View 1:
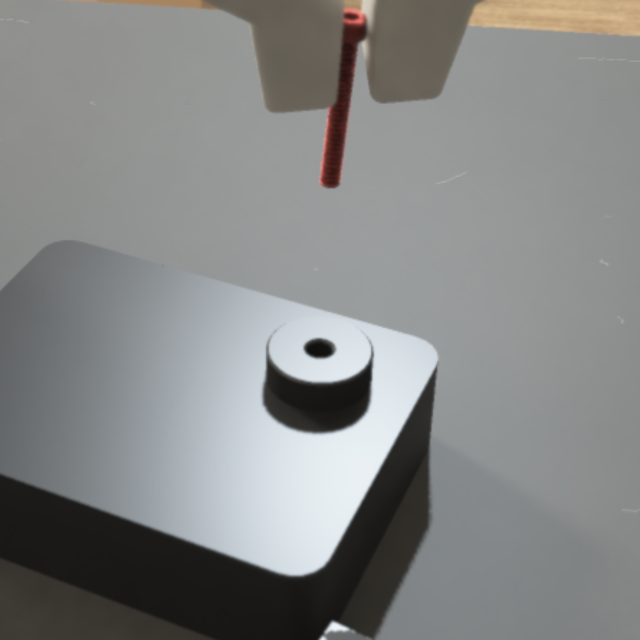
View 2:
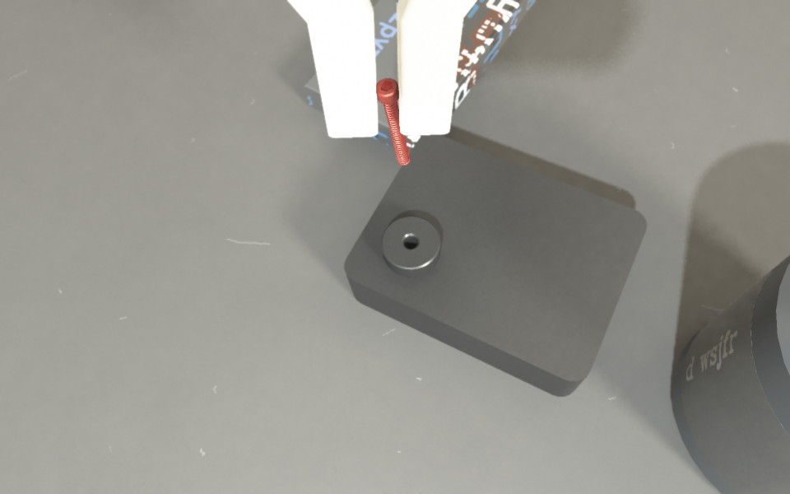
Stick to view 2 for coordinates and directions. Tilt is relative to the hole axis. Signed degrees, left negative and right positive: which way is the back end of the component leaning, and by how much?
-4°
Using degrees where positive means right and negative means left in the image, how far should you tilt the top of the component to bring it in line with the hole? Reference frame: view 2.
4°
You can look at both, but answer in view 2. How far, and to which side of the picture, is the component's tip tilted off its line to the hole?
4° to the right
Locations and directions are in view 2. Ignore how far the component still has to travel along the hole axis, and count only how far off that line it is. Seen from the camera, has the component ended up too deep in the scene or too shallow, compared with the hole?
Too deep
